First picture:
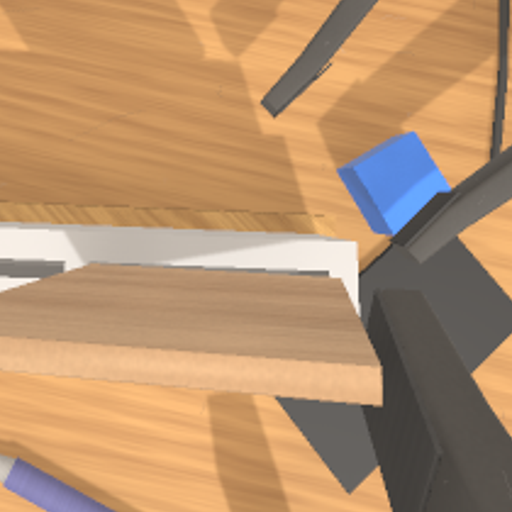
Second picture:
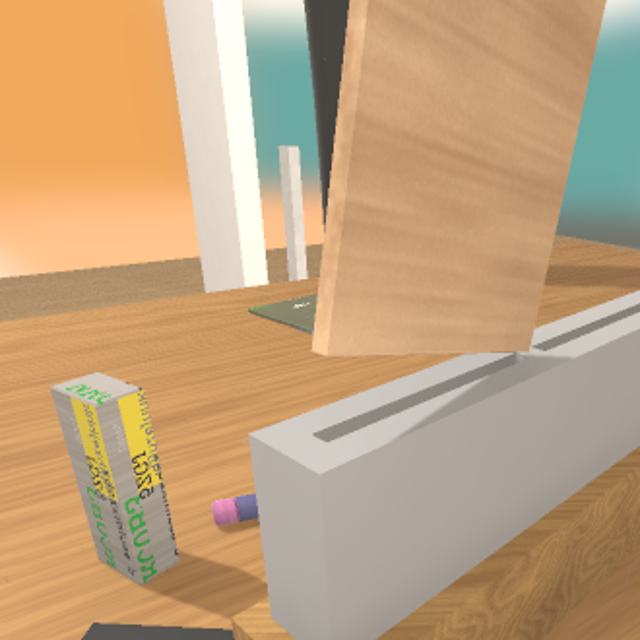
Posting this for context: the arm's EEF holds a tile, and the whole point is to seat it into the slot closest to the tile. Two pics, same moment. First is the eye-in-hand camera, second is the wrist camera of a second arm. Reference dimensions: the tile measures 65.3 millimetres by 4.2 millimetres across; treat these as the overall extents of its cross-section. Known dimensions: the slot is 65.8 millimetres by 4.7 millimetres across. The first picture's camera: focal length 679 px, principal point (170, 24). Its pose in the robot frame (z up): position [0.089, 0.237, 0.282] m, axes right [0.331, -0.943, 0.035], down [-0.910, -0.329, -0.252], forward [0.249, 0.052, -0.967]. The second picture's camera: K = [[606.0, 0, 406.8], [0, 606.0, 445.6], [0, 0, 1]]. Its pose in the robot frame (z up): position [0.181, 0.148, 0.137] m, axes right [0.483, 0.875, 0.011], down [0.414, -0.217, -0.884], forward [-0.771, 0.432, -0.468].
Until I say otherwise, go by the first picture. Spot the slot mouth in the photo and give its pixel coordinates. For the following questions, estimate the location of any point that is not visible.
(209, 275)
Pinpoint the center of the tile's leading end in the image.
(212, 278)
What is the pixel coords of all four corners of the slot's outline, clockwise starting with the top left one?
(88, 261), (328, 271), (329, 289), (87, 280)
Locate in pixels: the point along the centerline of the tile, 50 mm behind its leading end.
(178, 308)
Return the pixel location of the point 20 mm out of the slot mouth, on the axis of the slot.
(216, 284)
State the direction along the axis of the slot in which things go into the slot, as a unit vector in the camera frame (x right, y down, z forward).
[-0.03, 0.25, 0.97]
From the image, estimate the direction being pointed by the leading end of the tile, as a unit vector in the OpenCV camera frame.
[0.19, 0.24, 0.95]
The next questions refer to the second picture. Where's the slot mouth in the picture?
(437, 390)
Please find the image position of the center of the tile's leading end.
(439, 352)
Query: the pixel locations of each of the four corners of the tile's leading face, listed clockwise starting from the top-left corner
(311, 351), (515, 348), (529, 352), (326, 357)
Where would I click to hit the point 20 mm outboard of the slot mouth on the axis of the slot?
(440, 298)
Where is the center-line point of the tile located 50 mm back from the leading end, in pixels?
(485, 87)
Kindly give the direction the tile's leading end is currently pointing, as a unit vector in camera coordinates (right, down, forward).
[-0.16, 0.94, 0.31]
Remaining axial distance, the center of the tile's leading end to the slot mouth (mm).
8.7 mm
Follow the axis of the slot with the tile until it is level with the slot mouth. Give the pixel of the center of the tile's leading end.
(437, 390)
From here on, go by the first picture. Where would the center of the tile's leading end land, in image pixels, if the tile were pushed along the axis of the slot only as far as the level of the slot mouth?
(209, 275)
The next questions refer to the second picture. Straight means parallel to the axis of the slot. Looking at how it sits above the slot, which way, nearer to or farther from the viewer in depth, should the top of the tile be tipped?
Toward the viewer
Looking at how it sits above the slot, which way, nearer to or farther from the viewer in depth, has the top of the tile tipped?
Away from the viewer
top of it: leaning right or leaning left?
right
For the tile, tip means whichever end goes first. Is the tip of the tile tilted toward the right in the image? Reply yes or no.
no
